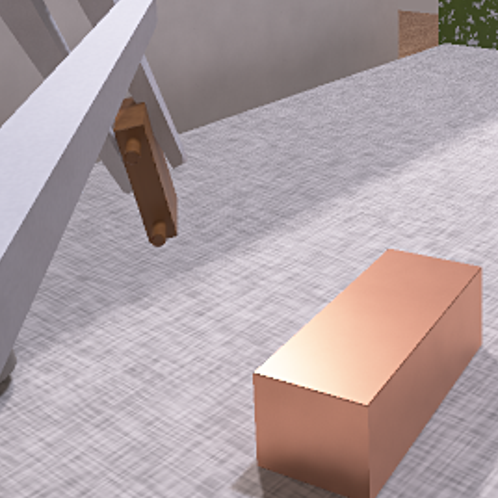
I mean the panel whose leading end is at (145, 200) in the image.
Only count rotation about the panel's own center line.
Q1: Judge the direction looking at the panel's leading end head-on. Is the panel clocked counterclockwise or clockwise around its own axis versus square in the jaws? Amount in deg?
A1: 17° clockwise
